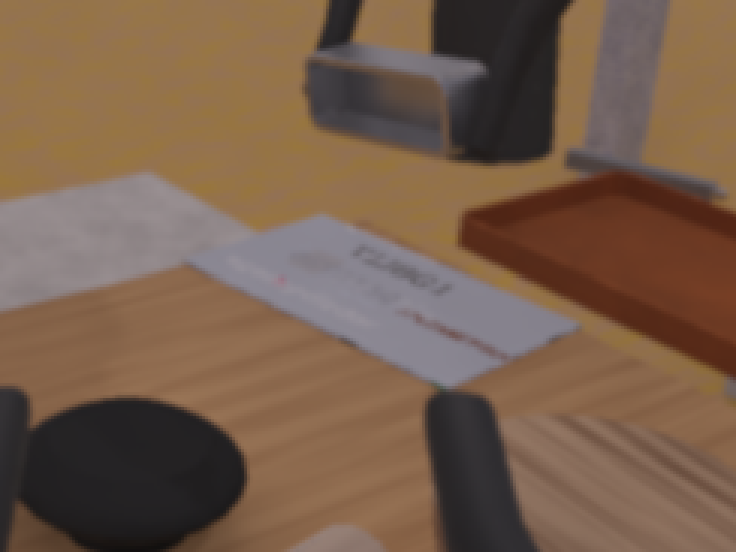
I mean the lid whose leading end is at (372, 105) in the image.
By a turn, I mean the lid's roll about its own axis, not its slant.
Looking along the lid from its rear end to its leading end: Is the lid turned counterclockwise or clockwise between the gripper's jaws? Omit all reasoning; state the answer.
Clockwise
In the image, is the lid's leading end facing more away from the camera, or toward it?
Toward
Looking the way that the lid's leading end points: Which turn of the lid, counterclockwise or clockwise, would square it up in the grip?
Counterclockwise
